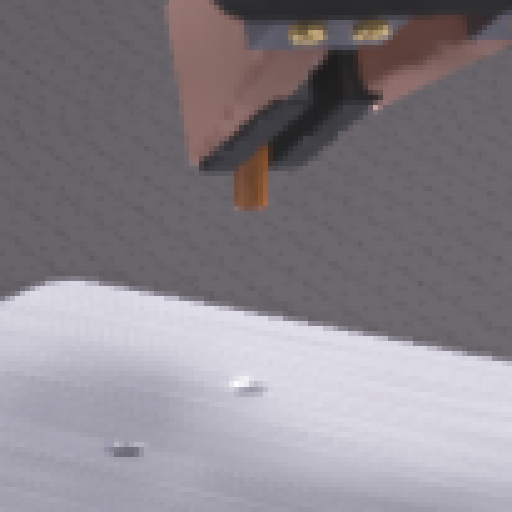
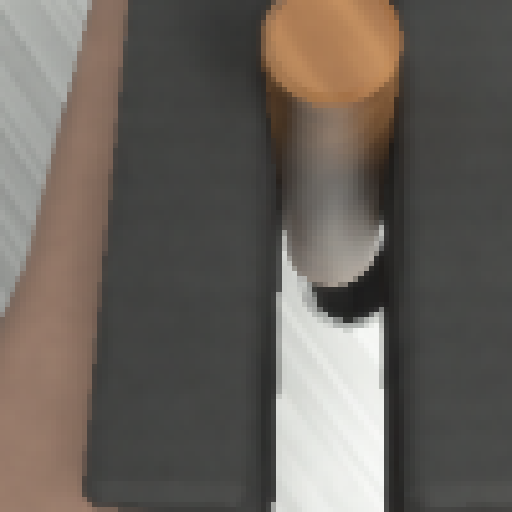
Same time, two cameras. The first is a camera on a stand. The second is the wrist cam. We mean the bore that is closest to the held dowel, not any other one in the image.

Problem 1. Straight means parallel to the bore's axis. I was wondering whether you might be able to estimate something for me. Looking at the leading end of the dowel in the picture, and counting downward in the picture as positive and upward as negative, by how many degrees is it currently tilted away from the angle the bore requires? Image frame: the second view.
+5°
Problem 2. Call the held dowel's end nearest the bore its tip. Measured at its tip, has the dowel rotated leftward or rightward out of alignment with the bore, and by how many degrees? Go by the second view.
Leftward, 3°
